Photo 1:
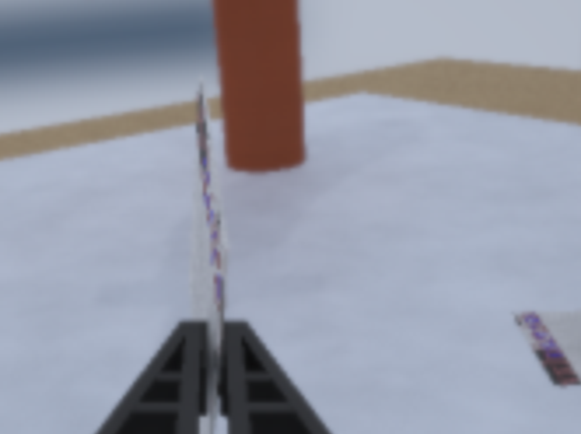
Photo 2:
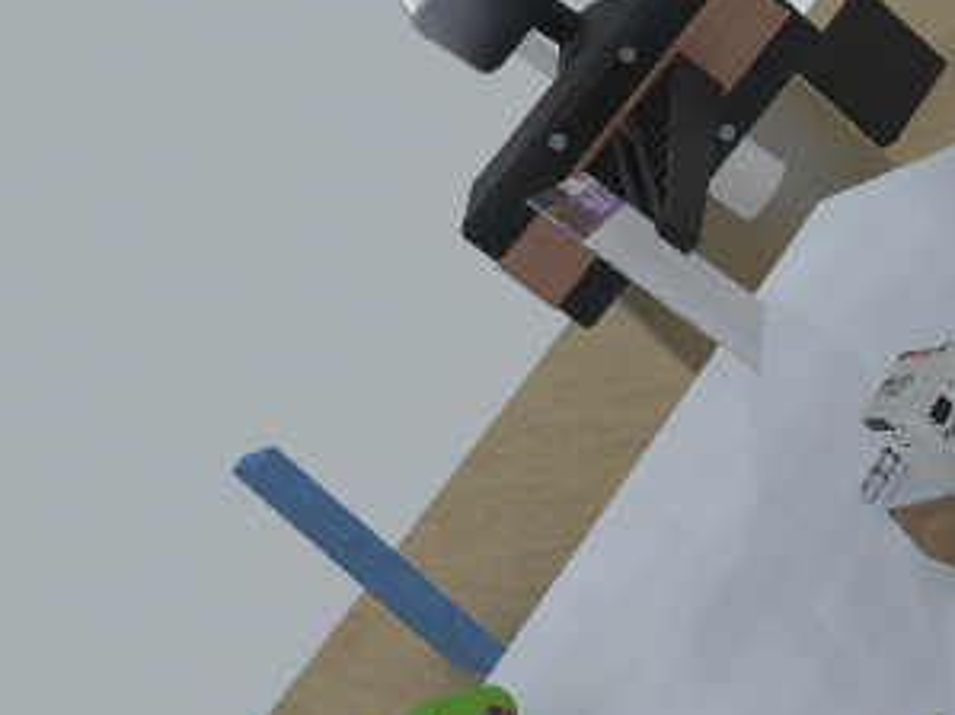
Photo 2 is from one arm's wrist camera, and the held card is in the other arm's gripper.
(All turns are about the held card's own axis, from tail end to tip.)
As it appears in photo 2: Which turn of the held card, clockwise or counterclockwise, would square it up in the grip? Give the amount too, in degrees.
3° clockwise
